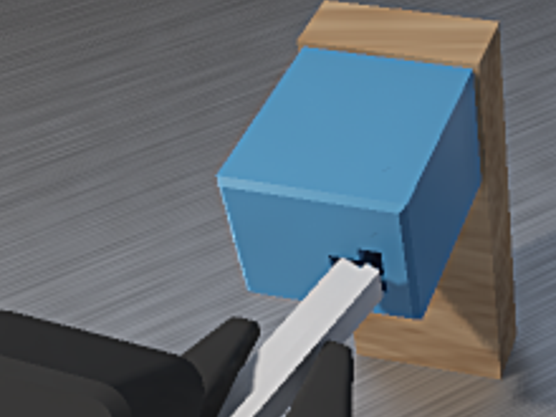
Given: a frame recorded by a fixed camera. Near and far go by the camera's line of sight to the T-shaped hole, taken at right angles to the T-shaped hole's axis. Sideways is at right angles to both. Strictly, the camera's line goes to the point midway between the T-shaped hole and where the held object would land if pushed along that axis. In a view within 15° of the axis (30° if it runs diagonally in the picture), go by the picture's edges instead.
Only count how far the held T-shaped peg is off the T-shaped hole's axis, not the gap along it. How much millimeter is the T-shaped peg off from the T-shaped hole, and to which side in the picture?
1.3 mm to the right
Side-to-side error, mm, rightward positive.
1.3 mm
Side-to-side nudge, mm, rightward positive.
-1.3 mm
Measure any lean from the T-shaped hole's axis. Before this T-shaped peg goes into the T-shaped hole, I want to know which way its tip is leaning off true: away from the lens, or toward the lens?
Toward the lens
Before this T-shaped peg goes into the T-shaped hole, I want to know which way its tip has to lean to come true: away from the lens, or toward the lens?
Away from the lens
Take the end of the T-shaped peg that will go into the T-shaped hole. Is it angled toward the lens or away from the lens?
Toward the lens
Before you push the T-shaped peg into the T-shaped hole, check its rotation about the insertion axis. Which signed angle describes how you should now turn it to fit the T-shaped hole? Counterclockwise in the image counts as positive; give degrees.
+7.4°
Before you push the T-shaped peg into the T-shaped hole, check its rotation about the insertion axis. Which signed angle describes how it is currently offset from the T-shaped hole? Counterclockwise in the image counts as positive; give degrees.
-7.4°
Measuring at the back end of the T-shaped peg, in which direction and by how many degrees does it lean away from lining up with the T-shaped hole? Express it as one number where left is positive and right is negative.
+13.8°
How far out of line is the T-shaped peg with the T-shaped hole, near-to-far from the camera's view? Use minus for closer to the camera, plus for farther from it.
-3.3 mm
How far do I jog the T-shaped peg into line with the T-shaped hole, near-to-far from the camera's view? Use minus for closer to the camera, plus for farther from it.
+3.3 mm
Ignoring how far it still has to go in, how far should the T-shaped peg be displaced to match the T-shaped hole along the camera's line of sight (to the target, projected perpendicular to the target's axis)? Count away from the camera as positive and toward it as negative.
+3.3 mm
